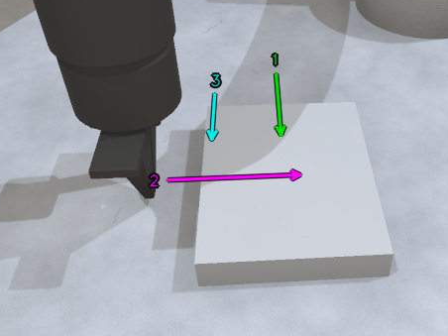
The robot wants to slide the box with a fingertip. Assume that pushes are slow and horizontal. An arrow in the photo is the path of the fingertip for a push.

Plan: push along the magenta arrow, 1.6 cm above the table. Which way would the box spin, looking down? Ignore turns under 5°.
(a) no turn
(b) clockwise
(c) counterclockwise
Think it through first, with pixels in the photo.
The push goes from (168, 180) to (300, 174).
In the photo, it goes mostly right.
The center of mass is at (287, 181). Projected to the push's height, it's at (287, 175).
The push's line passes through the center of mass.
Pushing right, through the center of mass, slides it with almost no turn.
Answer: a
